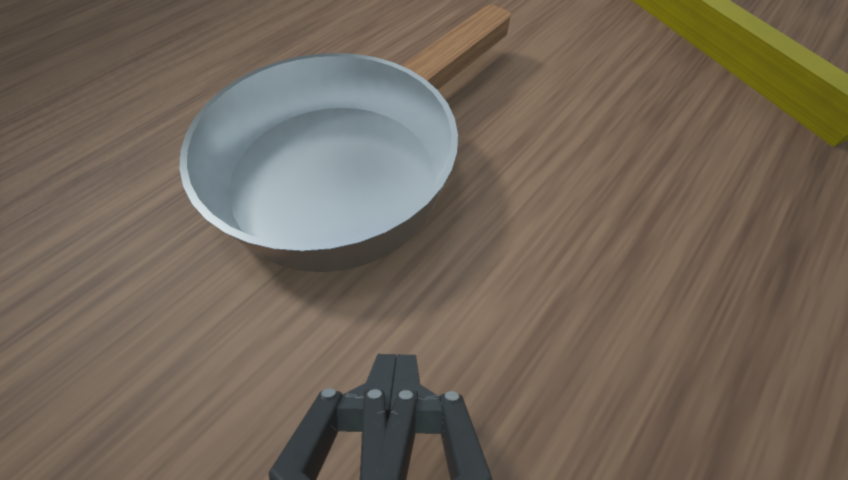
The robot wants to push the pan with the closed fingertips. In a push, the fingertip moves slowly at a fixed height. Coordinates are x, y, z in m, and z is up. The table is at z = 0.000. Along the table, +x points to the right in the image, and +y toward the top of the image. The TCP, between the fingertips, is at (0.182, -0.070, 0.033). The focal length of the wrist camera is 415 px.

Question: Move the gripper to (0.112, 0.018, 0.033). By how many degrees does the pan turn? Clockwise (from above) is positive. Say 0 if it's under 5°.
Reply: 24

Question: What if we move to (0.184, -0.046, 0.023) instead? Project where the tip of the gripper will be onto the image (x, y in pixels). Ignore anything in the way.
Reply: (405, 315)

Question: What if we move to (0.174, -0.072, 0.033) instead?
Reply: (376, 368)
